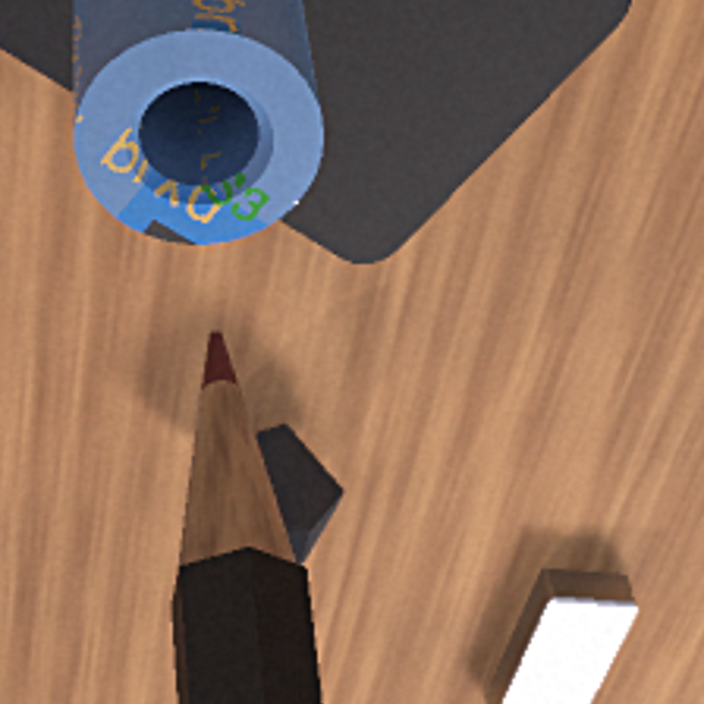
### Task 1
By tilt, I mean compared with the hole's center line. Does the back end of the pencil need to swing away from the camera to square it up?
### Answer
No

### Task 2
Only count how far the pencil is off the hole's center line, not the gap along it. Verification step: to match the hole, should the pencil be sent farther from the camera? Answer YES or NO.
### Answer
YES

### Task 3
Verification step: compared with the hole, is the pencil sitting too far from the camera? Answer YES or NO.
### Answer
NO

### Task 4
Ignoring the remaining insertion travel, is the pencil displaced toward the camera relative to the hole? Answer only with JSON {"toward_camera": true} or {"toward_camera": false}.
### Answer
{"toward_camera": true}
